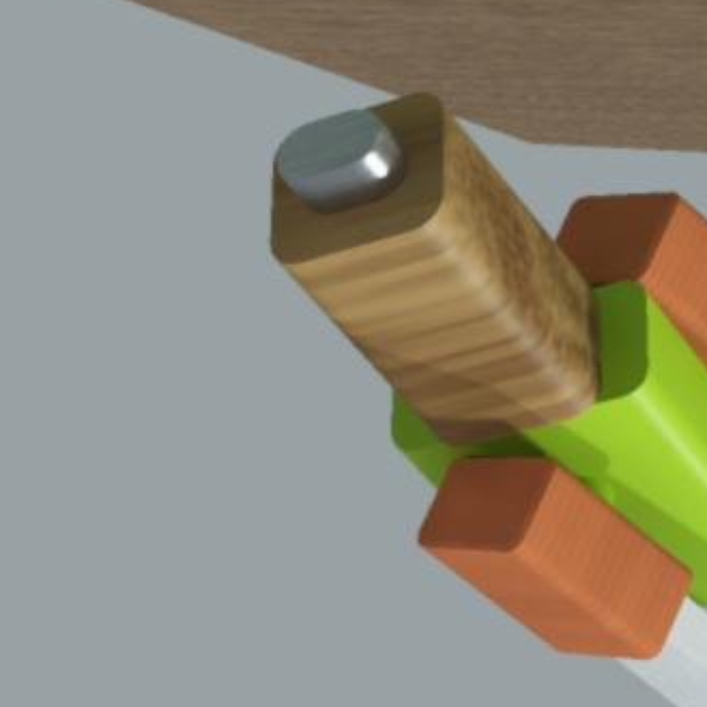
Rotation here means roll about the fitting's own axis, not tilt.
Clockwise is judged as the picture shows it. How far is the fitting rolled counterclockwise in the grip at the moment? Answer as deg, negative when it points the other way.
26
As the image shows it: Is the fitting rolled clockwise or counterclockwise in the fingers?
Counterclockwise
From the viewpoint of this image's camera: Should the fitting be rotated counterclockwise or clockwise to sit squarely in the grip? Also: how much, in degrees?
26 degrees clockwise
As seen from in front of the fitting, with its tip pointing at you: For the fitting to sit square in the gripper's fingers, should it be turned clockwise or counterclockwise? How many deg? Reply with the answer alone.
26 degrees clockwise
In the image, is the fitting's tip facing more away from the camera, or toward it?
Toward
